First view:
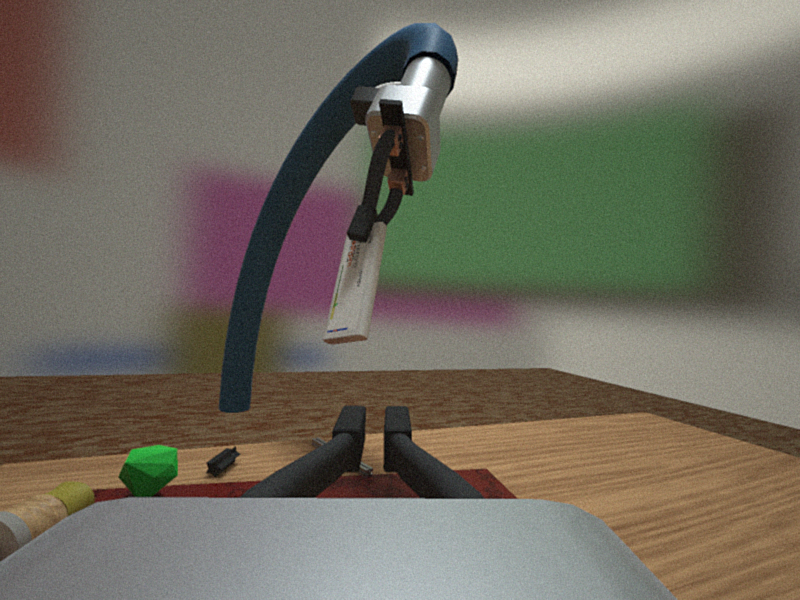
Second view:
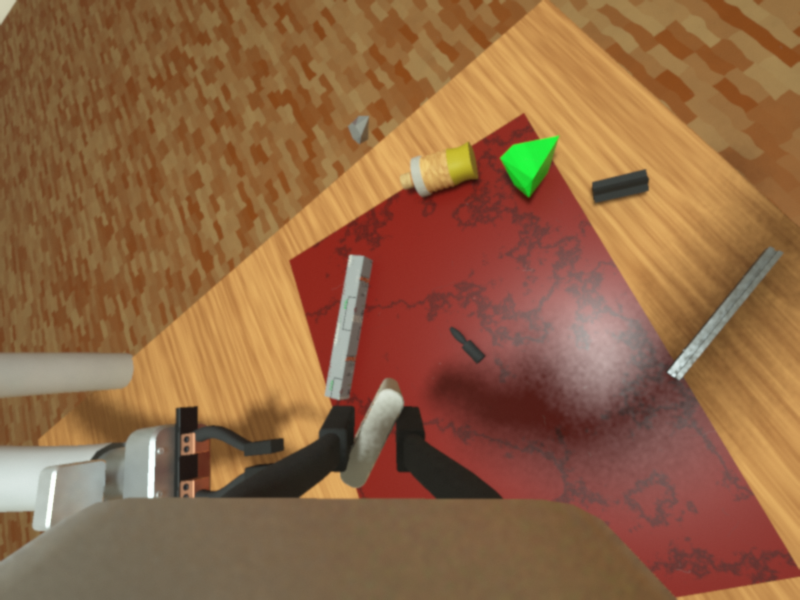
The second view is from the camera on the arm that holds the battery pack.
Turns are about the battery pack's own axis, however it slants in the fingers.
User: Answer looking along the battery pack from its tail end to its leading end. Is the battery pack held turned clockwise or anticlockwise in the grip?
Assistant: clockwise
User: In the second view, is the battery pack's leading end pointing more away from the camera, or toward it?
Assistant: away
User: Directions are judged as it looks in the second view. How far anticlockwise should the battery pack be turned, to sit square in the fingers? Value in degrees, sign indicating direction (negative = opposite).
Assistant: 27
